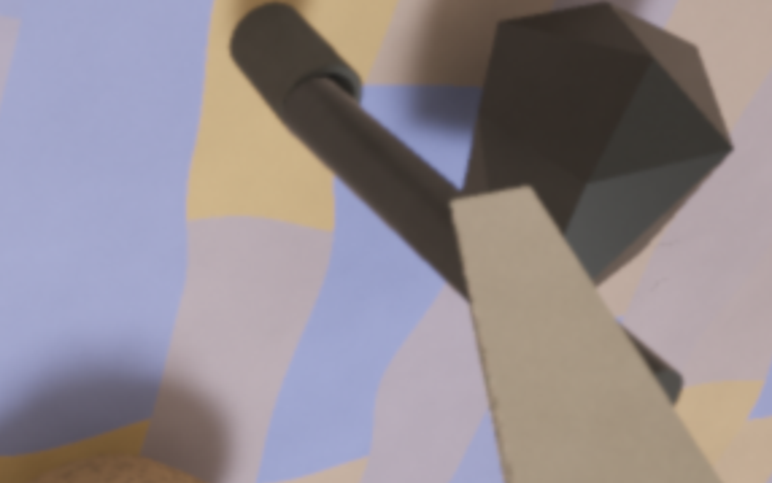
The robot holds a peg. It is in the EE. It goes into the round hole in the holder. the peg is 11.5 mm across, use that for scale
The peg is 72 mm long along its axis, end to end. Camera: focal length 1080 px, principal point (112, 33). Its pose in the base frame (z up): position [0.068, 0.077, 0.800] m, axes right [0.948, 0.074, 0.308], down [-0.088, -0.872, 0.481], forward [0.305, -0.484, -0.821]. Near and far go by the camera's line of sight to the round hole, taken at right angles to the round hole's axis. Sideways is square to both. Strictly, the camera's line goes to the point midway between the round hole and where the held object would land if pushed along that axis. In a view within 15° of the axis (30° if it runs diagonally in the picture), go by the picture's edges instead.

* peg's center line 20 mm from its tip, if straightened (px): (369, 175)
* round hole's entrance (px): (323, 103)
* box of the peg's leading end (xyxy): [282, 77, 338, 135]
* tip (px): (310, 107)

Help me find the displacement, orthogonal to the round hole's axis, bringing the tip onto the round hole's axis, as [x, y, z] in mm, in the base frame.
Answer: [5.4, -2.7, 0.0]
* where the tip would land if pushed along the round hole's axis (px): (299, 93)
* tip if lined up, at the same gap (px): (335, 116)

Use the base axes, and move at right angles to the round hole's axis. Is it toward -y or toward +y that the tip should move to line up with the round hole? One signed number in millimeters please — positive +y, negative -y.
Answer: -3

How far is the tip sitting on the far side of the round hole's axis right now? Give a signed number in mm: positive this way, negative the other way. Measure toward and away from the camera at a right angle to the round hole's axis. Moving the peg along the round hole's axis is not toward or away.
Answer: -6
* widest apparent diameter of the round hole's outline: 71 px
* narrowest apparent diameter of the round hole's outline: 51 px
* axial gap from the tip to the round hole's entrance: 4 mm
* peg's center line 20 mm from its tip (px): (380, 169)

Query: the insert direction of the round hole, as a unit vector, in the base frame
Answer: [0.00, 0.00, -1.00]
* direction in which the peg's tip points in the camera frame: [-0.40, -0.44, 0.81]

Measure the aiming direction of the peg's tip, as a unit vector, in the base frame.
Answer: [-0.10, -0.04, -0.99]

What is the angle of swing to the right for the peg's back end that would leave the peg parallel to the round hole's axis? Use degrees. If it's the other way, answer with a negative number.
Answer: -6

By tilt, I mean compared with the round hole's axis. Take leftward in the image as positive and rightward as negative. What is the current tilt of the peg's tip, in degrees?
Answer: 6°
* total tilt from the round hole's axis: 6 degrees
